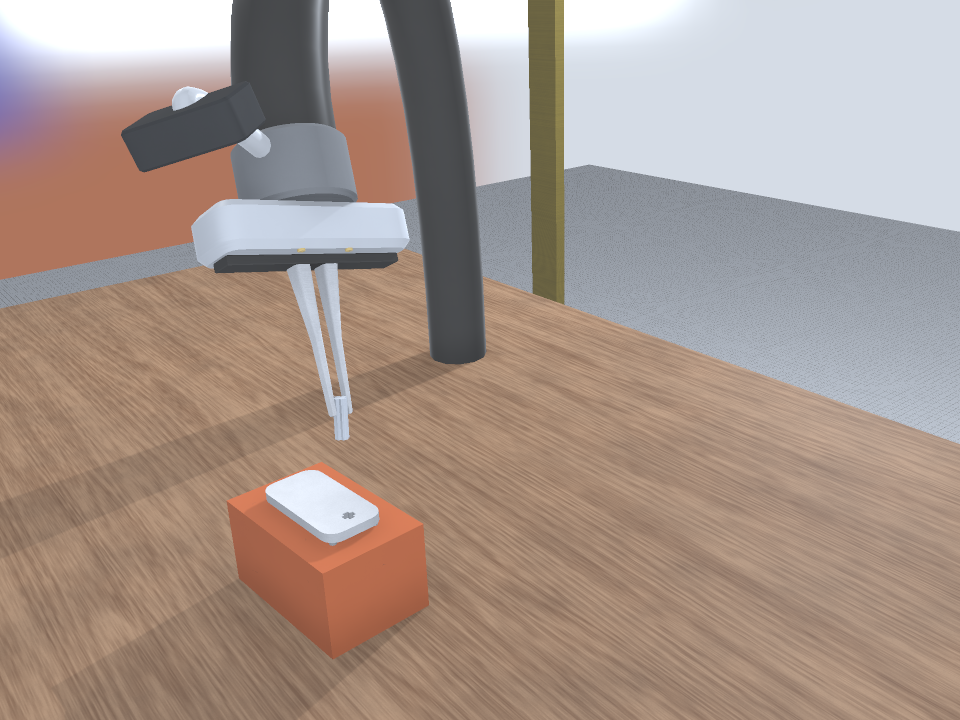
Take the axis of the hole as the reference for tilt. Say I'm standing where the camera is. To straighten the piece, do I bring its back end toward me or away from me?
Toward
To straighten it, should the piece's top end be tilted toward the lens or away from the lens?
Toward the lens, 8 degrees.
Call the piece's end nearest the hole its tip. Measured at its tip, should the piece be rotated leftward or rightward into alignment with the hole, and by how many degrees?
Rightward, 2°
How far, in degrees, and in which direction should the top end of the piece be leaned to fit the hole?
2° to the left
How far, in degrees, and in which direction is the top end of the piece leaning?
2° to the right
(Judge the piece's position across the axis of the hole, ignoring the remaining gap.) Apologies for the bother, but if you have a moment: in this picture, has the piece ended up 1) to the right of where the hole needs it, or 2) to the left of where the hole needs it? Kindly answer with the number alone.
1
